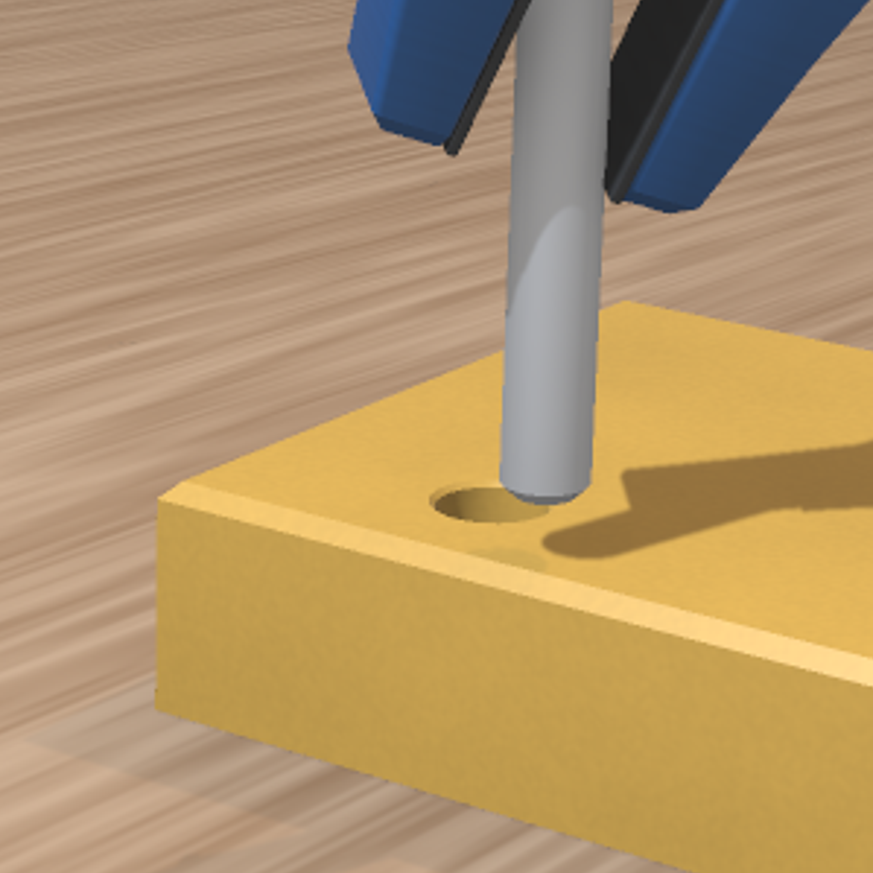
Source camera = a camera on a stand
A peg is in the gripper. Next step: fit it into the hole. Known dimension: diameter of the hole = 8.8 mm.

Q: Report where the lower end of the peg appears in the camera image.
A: (544, 494)
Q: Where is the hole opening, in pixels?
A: (492, 501)
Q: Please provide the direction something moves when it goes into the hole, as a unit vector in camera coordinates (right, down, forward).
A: [-0.06, 0.97, 0.23]
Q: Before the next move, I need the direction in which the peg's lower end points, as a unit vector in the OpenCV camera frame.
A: [-0.06, 0.97, 0.23]
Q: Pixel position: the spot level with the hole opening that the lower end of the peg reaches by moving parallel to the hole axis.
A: (542, 555)
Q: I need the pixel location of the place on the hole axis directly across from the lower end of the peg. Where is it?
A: (494, 442)
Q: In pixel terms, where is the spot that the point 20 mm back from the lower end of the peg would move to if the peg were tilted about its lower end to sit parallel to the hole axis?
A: (556, 226)
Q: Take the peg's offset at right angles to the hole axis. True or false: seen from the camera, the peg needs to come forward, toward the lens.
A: False
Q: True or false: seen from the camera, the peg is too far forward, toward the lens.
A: True
